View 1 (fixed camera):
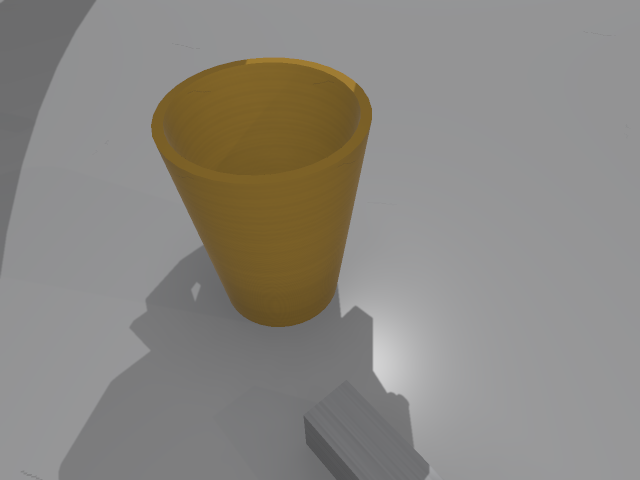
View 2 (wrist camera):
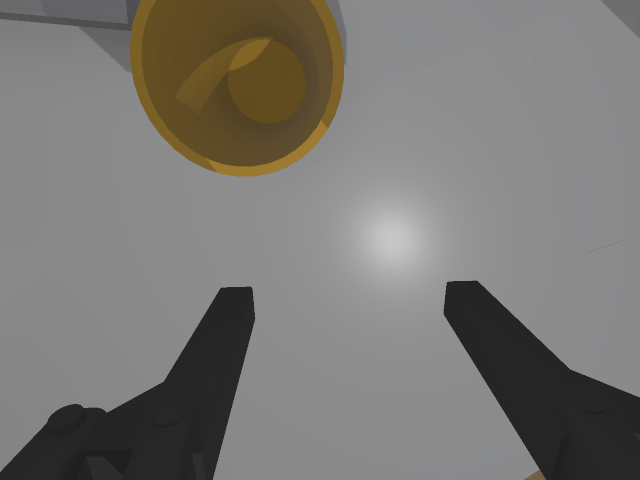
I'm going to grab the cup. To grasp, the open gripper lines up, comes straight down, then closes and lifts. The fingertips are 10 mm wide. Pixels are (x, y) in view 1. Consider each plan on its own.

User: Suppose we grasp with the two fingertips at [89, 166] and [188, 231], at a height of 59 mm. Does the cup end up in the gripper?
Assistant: No.

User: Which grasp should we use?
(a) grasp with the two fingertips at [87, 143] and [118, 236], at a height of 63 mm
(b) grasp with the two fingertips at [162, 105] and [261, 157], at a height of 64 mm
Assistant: (b)

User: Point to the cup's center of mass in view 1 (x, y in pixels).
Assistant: [274, 213]

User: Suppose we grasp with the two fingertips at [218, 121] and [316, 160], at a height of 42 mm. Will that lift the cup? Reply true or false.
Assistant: false

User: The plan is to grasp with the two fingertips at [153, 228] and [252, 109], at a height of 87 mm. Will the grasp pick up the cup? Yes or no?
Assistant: No

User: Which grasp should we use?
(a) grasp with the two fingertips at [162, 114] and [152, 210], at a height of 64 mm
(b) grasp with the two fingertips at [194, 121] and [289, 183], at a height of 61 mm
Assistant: (b)
